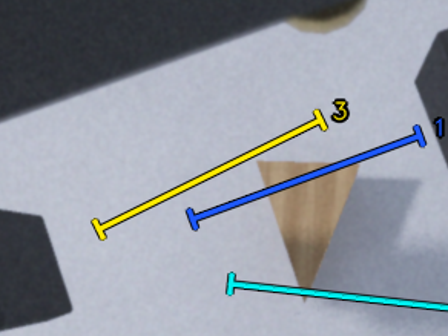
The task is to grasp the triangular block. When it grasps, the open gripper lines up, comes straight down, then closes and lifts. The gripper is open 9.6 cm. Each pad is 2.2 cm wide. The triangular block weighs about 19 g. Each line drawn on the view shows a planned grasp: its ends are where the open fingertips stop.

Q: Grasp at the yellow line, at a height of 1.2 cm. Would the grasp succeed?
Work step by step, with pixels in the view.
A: Open fingertips: [98, 229] and [320, 120]
Way in: clear.
The fingers overlap it by 2.3 cm from their tips.
They only catch its edge, so the first finger pushes it aside.
Answer: No.
